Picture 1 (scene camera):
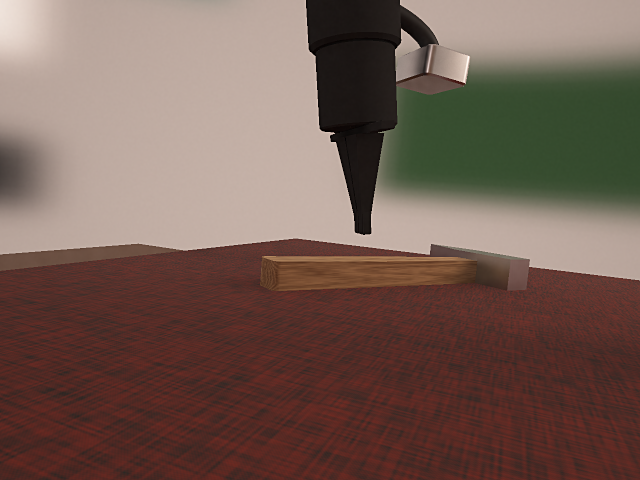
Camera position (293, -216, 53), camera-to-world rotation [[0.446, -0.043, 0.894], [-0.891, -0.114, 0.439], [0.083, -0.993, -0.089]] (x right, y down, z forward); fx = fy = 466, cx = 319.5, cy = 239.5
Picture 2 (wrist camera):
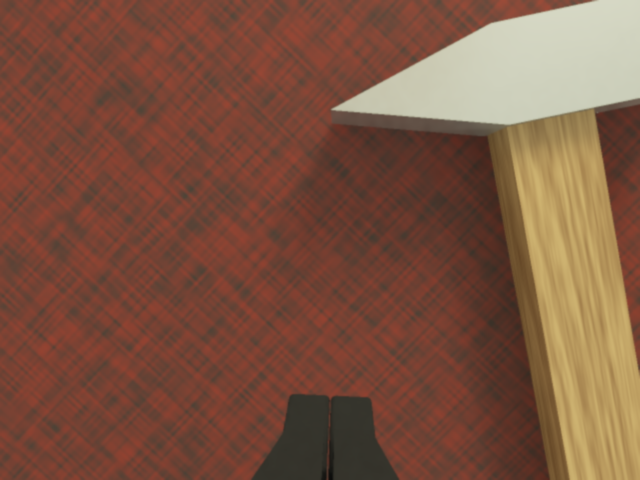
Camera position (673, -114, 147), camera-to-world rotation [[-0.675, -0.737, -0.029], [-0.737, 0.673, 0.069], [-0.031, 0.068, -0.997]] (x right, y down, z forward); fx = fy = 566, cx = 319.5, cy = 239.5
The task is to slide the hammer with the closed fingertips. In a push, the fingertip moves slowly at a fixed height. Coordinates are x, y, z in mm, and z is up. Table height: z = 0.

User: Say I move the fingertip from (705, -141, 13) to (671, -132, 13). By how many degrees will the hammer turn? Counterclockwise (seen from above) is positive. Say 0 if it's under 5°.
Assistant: 26
